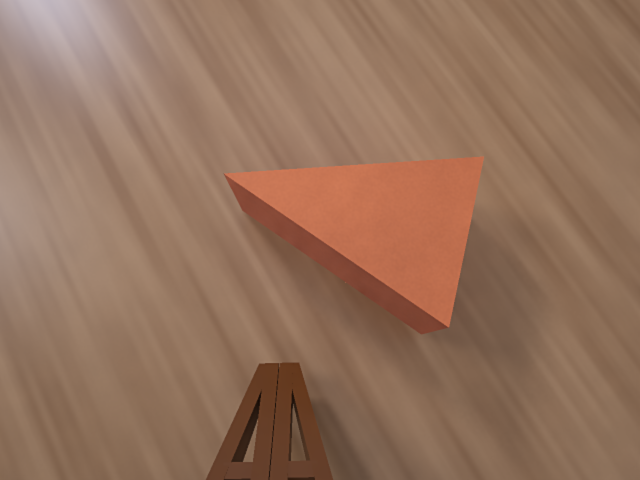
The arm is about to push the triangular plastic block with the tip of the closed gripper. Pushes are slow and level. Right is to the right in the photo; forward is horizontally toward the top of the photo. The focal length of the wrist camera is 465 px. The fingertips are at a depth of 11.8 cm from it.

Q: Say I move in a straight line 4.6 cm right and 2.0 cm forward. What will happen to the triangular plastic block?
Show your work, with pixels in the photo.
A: The push goes from (279, 368) to (455, 288).
In the photo, it goes mostly right.
The center of mass is at (376, 232). Projected to the push's height, it's at (374, 238).
The push's line passes below the center of mass.
Pushing right, below the center of mass, turns it counterclockwise.
Answer: It slides, and turns counterclockwise by about 30° (seen from above).

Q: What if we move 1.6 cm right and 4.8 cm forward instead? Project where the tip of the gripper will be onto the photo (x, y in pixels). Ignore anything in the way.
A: (340, 192)

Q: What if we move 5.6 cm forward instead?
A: (283, 165)
